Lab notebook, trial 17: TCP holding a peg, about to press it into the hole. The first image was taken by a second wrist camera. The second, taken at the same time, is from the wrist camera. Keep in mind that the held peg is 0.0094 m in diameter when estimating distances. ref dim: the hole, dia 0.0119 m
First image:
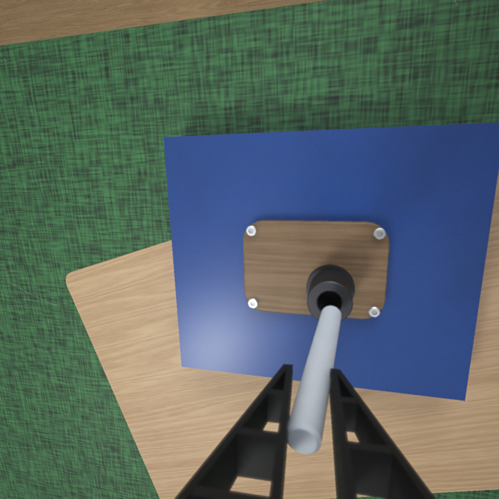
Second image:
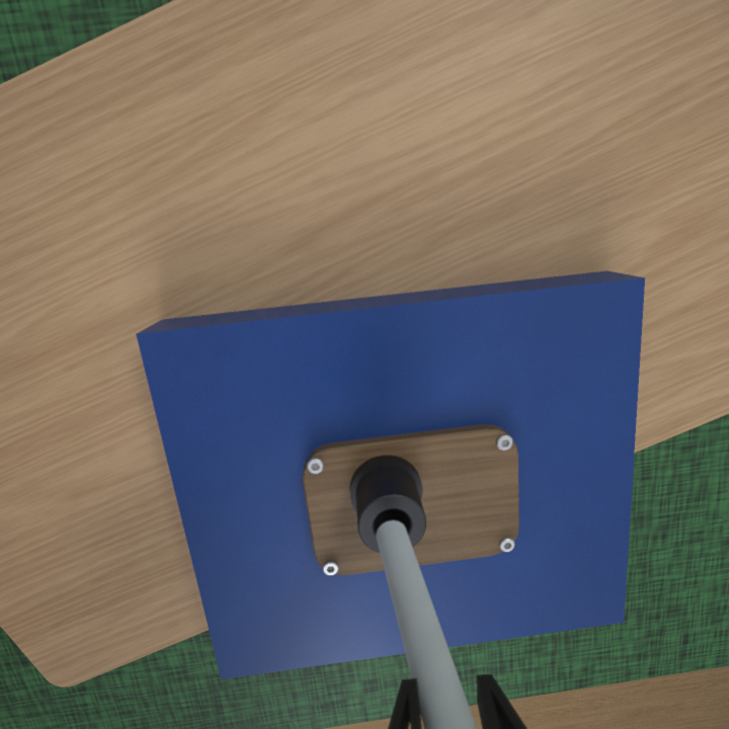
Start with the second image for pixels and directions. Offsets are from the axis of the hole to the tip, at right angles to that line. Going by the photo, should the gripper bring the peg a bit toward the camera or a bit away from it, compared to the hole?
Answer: A bit away from the camera, 2.8 mm.

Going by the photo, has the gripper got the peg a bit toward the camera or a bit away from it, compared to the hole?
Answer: A bit toward the camera, 2.8 mm.

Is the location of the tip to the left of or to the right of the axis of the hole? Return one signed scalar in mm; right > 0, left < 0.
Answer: -0.9

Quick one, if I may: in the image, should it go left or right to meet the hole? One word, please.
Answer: right

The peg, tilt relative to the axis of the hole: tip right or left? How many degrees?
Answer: 5° left

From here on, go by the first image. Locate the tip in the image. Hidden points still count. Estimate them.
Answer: (331, 314)

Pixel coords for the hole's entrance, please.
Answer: (329, 303)

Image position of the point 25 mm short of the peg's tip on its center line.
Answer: (325, 338)

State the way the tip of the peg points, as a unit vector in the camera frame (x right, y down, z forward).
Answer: [0.30, -0.22, 0.93]

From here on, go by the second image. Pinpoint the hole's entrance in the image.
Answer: (392, 525)

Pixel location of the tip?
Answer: (390, 532)

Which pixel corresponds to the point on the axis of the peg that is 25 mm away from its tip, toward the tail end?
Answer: (408, 590)

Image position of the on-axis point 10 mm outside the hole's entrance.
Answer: (396, 545)

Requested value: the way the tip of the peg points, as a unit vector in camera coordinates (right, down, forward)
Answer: [-0.15, -0.28, 0.95]

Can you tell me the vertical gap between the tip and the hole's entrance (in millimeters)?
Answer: 6.8

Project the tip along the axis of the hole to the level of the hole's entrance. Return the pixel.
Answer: (388, 519)

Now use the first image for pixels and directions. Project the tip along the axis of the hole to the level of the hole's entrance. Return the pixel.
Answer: (331, 308)
